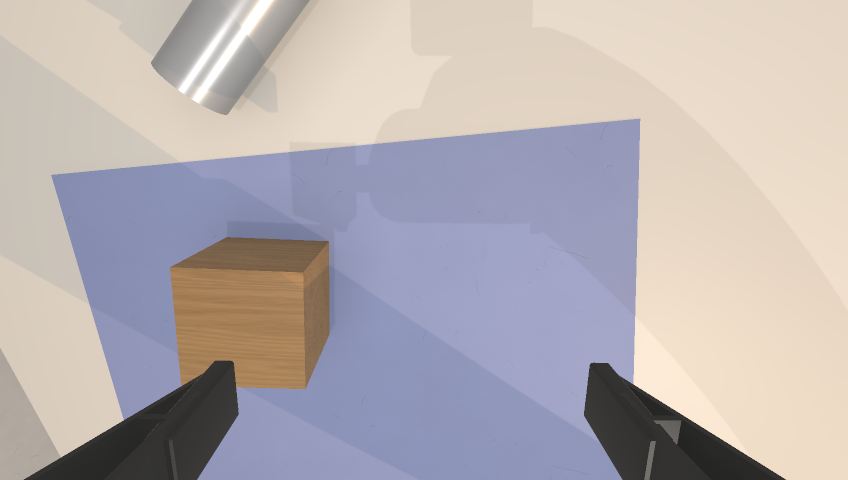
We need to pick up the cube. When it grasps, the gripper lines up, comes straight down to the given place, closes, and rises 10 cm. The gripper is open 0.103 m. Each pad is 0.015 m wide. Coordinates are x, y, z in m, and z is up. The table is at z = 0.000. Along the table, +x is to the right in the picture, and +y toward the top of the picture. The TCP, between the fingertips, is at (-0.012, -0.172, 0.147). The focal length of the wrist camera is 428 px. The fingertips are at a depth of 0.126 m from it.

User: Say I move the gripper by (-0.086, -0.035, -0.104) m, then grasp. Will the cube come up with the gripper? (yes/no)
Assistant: yes

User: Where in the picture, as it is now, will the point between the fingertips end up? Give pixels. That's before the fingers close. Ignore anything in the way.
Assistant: (257, 338)

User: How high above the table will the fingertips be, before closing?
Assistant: 0.043 m

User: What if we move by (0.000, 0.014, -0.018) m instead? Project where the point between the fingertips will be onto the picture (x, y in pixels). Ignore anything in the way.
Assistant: (413, 318)

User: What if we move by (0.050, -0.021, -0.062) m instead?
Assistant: (526, 350)

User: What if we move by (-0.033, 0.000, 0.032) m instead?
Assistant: (261, 473)

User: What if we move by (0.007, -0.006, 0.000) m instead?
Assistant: (436, 406)
